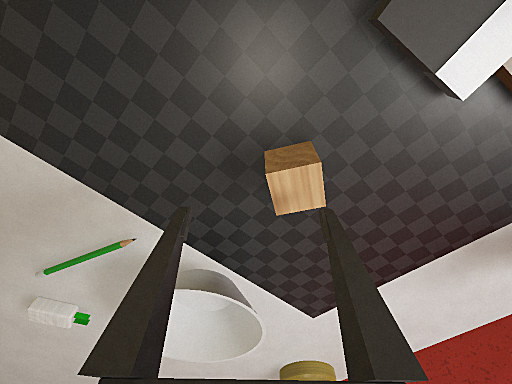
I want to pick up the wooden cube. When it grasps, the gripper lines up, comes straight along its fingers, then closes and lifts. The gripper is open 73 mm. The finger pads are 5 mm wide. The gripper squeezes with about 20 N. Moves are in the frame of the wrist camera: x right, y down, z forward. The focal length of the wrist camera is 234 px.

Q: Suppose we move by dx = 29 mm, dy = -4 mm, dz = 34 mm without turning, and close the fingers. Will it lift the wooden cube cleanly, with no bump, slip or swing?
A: No.
